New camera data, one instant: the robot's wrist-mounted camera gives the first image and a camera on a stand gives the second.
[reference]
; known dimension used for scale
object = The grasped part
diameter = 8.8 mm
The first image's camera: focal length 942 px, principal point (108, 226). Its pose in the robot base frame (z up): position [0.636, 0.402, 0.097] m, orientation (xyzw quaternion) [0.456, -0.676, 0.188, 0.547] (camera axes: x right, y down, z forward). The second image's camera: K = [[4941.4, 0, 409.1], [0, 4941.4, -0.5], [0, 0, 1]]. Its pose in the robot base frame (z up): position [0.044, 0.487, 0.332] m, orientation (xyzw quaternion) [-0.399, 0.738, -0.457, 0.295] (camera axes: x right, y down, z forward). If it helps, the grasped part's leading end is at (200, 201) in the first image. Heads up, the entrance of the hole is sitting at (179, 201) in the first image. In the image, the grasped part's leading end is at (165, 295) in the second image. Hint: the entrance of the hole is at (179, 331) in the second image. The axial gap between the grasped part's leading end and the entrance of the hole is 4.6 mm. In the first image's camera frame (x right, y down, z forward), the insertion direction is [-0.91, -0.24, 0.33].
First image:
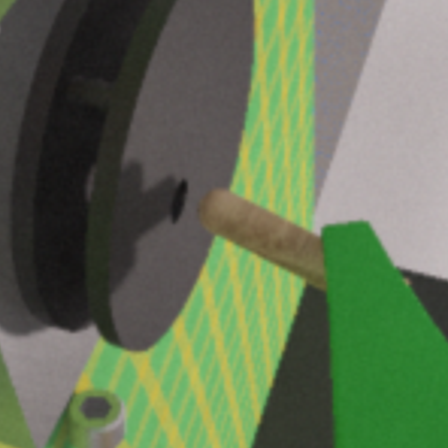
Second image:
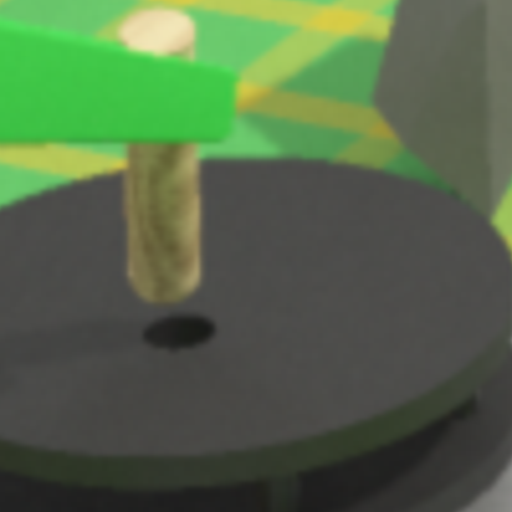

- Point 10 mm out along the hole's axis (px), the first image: (227, 213)
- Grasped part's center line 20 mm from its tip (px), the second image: (161, 170)
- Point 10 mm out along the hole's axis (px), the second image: (172, 260)
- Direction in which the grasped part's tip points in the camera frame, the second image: [-0.01, 0.80, 0.61]
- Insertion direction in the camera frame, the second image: [0.07, 0.91, 0.41]
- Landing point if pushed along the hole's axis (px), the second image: (168, 328)
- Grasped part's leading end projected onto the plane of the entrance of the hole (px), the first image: (178, 195)

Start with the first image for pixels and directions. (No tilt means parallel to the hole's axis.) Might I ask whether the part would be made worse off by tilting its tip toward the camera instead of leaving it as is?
Yes

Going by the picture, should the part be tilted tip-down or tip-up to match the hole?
tip-down

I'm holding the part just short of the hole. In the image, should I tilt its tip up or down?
Down

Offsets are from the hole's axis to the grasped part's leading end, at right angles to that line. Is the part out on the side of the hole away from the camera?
No

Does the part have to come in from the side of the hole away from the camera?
No
